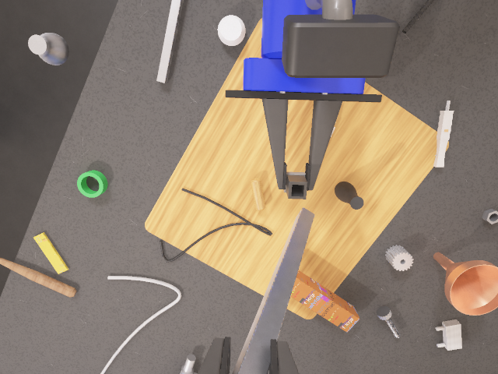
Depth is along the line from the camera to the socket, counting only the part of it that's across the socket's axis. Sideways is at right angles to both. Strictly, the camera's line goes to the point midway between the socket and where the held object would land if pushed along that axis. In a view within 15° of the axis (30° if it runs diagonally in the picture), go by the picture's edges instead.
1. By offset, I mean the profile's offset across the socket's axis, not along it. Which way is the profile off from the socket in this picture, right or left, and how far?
Left, 1.6 mm
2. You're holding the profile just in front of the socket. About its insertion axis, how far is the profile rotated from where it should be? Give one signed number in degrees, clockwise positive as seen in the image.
+26°
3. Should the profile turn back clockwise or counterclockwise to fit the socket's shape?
counterclockwise
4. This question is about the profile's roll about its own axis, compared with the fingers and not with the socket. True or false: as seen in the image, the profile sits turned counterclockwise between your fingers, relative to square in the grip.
False
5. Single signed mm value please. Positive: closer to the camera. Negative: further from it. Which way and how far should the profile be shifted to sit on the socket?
3.5
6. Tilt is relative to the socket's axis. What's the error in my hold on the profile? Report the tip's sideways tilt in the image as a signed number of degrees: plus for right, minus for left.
18°
